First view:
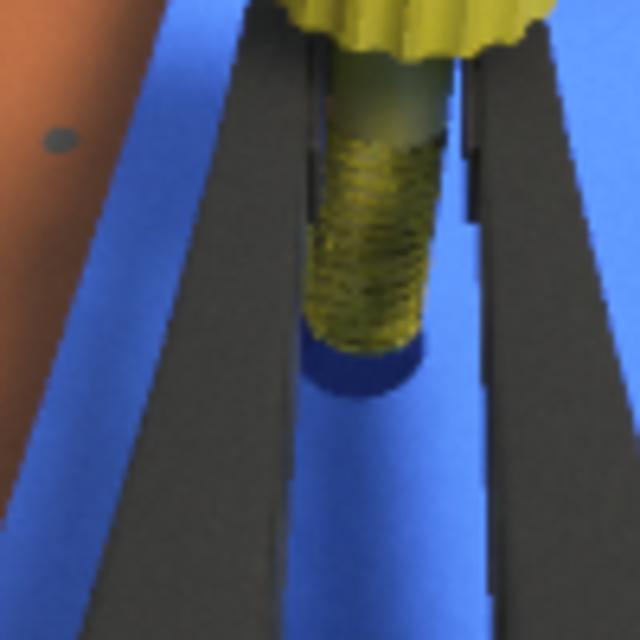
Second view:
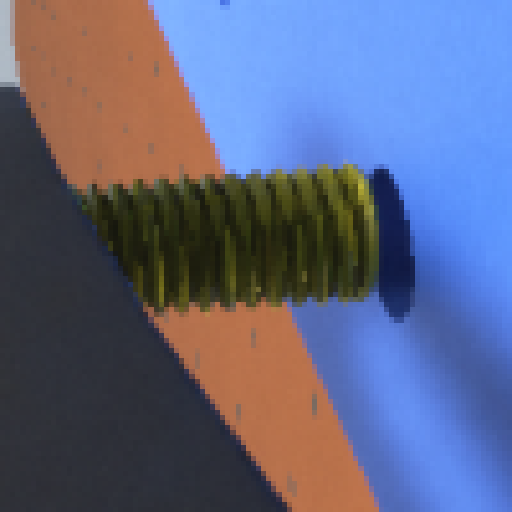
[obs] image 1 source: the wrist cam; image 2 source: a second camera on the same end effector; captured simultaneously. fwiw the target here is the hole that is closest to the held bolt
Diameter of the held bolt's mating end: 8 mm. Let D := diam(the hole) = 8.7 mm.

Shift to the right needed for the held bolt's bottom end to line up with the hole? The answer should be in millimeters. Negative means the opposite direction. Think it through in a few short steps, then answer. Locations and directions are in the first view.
Tip at x=362, y=308, hole at x=357, y=341
Gap along the axis ≈ 1.2 mm
Pushed straight in, it lands at x=361, y=323
Its miss has a component of 2.5 px to the right
Scale that way ≈ 15.9 px/mm
Offset = 2.5 / 15.9 = 0.2 mm
Answer: -0.2
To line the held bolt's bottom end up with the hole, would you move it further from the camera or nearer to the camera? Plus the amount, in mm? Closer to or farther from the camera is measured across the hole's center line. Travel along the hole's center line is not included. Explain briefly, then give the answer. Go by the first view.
The first view: tip at x=362, y=308, hole at x=357, y=341
The second view: tip at x=359, y=232, hole at x=388, y=243
Let g be the gap along the axis, d the offset away from the first view's camera, and s the offset to the right in the first view
s ≈ 0.2 mm
In the first view it looks 1.8 mm out along the axis: 0.7 g + 0.72 d = 1.8
In the second view it looks 1.4 mm out along the axis: 0.96 g + 0.23 d - 0.14 s = 1.4
Solving: g = 1.2 mm, d = 1.4 mm
Answer: 1.4 mm nearer
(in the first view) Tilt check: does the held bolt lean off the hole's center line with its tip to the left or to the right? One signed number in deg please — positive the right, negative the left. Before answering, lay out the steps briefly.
Tip at x=362, y=308
20 mm back along its center line: x=394, y=44
If it were straight, that would be at x=377, y=44
The difference has a component of 16.7 px to the right
At about 16.63 px/mm, that's 16.7 / 16.63 = 1.0 mm
Its tail end leans asin(1.0 / 20) = 3° that way, so its tip points to the left
Answer: -3
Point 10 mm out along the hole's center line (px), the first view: x=365, y=211
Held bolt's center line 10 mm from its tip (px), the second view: x=177, y=245
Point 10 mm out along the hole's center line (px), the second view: x=204, y=265
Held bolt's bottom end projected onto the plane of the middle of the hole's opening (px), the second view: x=380, y=229
